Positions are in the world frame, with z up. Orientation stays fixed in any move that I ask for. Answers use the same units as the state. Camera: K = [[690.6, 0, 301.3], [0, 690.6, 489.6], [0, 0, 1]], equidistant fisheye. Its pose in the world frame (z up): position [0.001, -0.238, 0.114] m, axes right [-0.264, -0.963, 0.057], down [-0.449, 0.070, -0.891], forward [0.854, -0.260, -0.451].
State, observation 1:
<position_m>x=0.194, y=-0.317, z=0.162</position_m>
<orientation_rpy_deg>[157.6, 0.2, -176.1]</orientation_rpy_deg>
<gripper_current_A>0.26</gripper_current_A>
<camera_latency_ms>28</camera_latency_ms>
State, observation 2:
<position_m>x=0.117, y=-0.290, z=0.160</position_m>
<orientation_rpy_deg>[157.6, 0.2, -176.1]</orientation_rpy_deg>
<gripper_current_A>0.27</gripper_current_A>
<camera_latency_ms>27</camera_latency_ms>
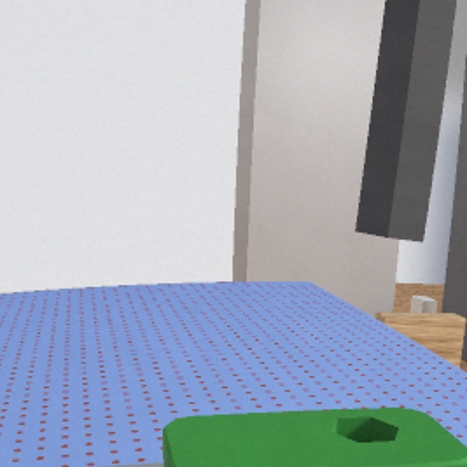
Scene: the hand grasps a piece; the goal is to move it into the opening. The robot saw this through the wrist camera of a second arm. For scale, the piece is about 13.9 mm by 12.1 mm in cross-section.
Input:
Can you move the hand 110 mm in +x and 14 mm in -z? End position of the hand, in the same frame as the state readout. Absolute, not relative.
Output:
x=0.227, y=-0.290, z=0.146

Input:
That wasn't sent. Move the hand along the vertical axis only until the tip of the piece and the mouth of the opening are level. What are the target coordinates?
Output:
x=0.117, y=-0.290, z=0.123

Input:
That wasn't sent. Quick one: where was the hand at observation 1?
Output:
x=0.194, y=-0.317, z=0.162
